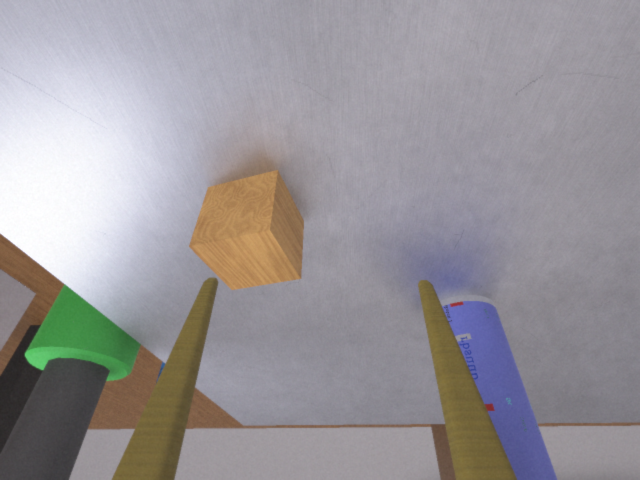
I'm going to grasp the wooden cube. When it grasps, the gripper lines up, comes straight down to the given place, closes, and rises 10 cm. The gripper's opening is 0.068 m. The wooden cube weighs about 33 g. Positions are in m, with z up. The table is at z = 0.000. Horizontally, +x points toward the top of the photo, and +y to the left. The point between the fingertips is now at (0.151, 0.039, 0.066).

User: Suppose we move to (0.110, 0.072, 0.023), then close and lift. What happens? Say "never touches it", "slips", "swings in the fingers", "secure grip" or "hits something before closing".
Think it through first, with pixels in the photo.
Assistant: Open fingertips: (190, 250) and (322, 252)
Their height above the table: 0.023 m
Way in: clear.
The fingers overlap it by 0.015 m from their tips.
Width at the pads: 0.040 m
Once gripped, the pads press on it about 15° from head-on.
Weight: about 33 g
Center of mass: (253, 232), 0.012 m horizontally from the middle of where it's gripped
The pads can hold that.
Answer: secure grip

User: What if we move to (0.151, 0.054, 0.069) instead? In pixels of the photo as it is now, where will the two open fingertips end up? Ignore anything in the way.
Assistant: (172, 287) and (376, 289)

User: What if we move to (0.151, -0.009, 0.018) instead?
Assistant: (352, 185) and (511, 188)
